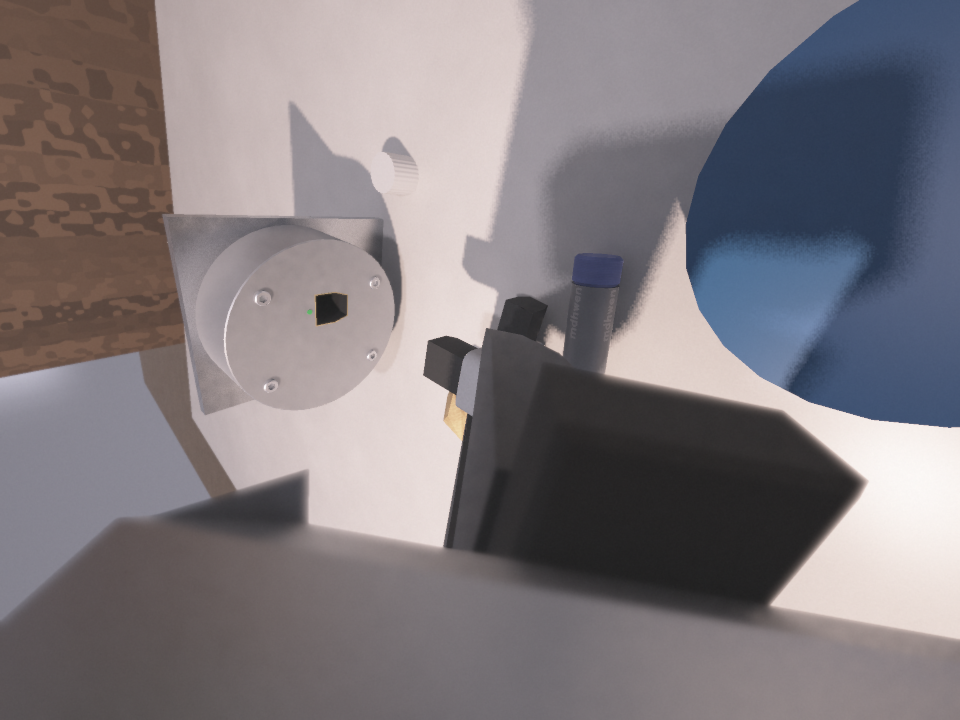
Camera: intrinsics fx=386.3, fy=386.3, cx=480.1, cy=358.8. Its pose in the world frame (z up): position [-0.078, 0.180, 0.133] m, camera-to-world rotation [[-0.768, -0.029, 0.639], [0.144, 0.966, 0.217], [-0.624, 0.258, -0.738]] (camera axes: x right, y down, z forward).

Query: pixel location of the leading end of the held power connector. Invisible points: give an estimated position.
(440, 353)
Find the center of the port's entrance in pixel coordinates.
(332, 308)
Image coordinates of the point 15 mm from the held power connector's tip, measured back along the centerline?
(474, 371)
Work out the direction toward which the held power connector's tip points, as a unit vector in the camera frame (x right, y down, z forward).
[-0.77, -0.39, 0.51]
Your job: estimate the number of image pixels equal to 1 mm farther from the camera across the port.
2.0
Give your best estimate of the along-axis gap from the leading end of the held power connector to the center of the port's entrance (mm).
64.2 mm
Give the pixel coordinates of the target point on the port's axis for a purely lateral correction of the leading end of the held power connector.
(439, 369)
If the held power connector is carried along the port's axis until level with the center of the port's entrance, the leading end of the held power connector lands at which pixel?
(329, 293)
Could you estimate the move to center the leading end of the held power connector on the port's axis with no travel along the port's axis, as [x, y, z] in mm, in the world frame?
[2.5, 6.0, -0.9]
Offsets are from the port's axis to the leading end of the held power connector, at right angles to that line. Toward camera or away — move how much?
4.5 mm away from the camera.
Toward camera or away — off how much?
4.5 mm toward the camera.
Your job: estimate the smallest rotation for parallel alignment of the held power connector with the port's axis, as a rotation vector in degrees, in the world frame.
[0, 0, 0]
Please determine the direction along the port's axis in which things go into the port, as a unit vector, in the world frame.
[0.92, -0.38, 0.00]
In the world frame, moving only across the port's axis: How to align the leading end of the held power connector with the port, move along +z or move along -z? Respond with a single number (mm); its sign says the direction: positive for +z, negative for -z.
-0.9
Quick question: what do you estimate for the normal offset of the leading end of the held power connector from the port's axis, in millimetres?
6.6 mm
